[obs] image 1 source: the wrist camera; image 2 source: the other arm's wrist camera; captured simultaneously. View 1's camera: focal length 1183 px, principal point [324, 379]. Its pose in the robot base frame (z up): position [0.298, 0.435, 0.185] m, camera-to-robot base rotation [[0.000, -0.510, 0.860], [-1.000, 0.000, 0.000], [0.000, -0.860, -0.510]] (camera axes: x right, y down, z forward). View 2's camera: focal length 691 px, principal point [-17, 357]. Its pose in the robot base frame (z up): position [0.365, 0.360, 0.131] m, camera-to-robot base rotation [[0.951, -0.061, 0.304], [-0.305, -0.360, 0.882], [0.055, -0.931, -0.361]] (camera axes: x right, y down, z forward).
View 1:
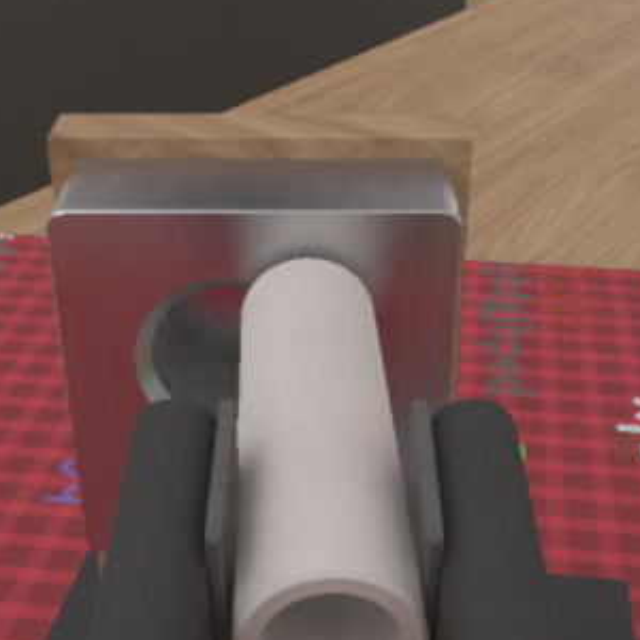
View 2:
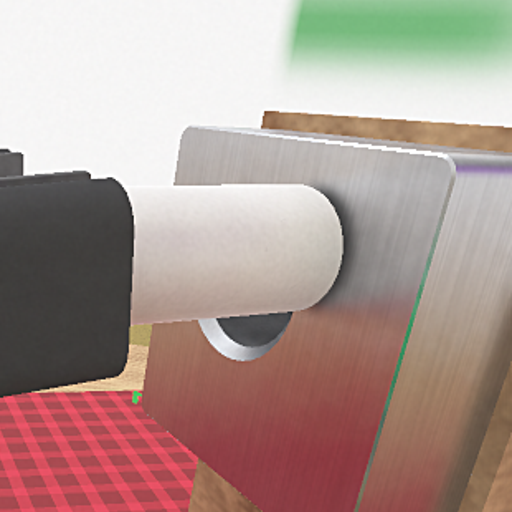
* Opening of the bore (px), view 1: [227, 363]
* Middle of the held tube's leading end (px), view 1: [307, 318]
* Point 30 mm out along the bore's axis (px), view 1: [209, 493]
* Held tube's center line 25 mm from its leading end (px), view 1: [315, 422]
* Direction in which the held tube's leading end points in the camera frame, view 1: [-0.05, -0.52, 0.85]
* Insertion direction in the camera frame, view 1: [0.00, -0.51, 0.86]
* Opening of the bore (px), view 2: [239, 281]
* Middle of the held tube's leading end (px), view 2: [291, 248]
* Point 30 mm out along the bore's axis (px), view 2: [65, 286]
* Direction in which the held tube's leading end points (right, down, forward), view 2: [0.94, -0.09, 0.34]
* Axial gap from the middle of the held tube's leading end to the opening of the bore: 1.3 mm
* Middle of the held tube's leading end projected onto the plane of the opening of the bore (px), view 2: [298, 248]
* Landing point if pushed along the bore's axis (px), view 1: [307, 313]

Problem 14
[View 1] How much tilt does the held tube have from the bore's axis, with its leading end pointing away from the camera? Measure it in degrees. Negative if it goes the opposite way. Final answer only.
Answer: -0.5

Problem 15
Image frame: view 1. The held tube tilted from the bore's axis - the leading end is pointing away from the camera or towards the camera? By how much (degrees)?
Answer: 0.5° towards

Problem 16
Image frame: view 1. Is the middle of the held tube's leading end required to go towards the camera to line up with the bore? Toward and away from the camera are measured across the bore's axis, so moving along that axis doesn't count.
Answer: No

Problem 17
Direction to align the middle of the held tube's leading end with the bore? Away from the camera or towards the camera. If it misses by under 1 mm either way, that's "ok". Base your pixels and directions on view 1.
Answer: Away
